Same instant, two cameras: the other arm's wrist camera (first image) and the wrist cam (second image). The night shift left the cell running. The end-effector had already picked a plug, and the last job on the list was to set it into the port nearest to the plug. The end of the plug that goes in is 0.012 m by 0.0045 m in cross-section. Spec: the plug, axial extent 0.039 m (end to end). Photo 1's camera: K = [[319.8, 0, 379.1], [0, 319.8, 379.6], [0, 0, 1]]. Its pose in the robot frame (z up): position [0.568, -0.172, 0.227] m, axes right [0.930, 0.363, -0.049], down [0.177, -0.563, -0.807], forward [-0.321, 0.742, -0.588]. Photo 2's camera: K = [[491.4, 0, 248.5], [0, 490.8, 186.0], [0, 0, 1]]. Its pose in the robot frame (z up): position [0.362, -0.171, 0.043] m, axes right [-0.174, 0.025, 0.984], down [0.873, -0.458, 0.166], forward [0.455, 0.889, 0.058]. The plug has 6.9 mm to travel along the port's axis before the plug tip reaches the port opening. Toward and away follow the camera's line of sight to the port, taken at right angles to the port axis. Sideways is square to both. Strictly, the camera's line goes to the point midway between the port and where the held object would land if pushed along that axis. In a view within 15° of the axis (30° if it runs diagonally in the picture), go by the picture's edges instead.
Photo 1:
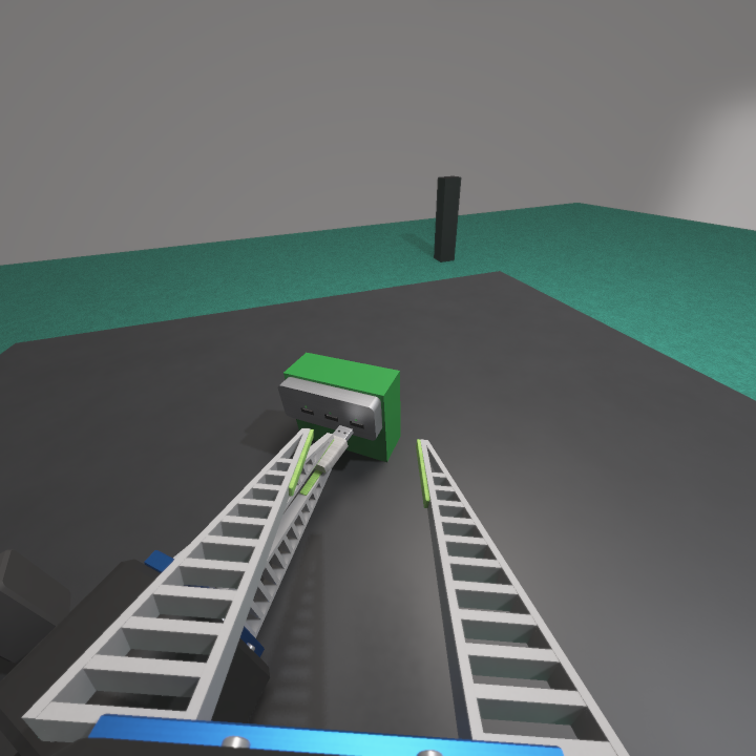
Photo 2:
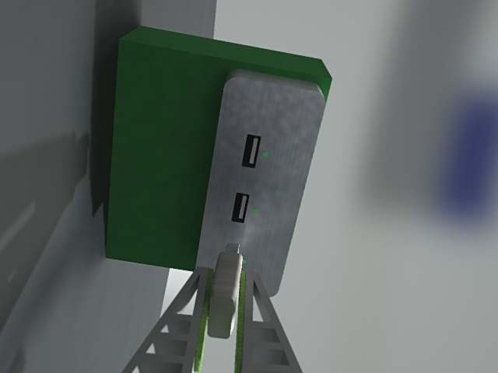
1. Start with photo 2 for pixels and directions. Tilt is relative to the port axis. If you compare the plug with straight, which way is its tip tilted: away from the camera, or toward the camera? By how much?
Away from the camera, 5 degrees
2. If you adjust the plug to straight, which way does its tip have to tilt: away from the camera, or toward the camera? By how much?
Toward the camera, 5 degrees
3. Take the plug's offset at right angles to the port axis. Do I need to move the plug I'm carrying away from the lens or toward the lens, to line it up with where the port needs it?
I need to move it away from the lens.
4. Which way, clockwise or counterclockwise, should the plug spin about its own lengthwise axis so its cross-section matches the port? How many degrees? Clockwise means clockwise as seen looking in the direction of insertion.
4° clockwise
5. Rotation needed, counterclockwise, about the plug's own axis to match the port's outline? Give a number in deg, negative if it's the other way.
-4
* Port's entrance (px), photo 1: (356, 424)
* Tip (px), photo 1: (346, 428)
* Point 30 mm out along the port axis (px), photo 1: (338, 452)
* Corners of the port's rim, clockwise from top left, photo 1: (349, 420), (363, 424), (364, 429), (350, 425)
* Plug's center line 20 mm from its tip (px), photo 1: (331, 447)
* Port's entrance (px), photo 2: (230, 258)
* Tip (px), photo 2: (231, 257)
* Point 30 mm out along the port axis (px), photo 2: (225, 308)
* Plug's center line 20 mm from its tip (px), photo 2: (226, 285)
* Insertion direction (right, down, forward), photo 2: [0.02, -0.43, 0.90]
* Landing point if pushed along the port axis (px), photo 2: (232, 247)
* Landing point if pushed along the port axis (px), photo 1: (350, 423)
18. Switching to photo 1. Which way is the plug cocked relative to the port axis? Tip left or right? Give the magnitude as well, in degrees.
3° right
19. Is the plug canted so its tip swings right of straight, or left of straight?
Right
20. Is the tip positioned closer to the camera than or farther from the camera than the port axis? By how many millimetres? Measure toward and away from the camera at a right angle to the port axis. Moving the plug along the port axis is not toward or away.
2.6 mm farther
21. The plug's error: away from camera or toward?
Away from the camera.
